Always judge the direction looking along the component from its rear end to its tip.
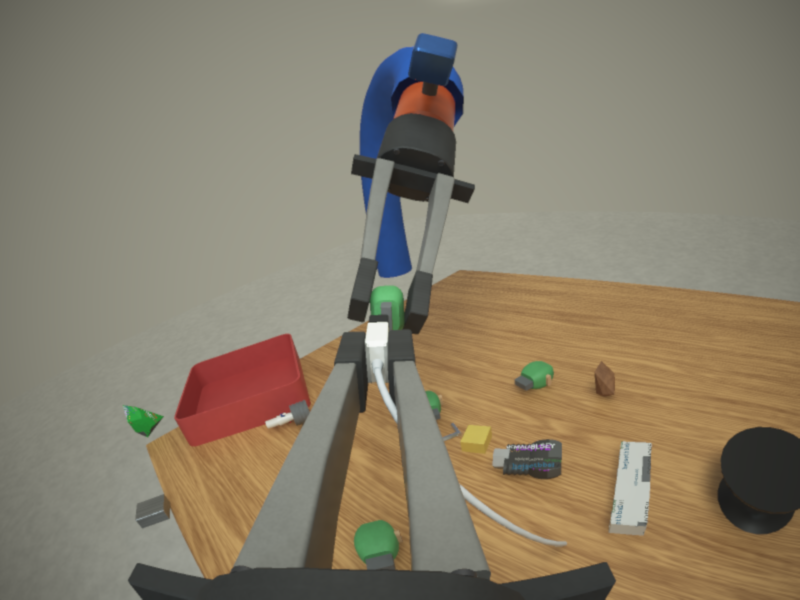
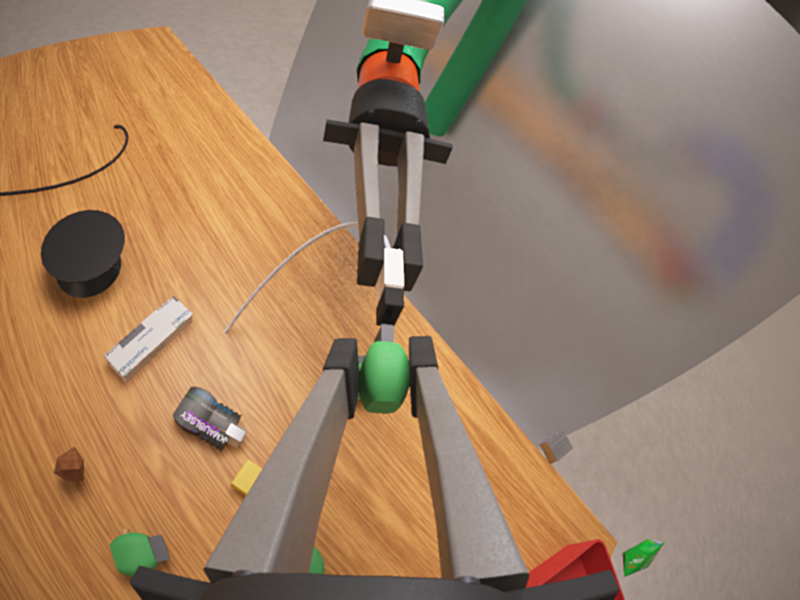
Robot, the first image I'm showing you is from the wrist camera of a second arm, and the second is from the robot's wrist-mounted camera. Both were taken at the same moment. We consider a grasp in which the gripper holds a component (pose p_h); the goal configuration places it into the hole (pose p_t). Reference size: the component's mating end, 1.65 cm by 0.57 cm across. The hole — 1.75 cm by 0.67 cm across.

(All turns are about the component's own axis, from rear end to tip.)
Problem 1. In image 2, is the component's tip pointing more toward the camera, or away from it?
Away

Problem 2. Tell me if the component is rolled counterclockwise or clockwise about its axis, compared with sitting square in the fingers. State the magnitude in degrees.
16 degrees clockwise
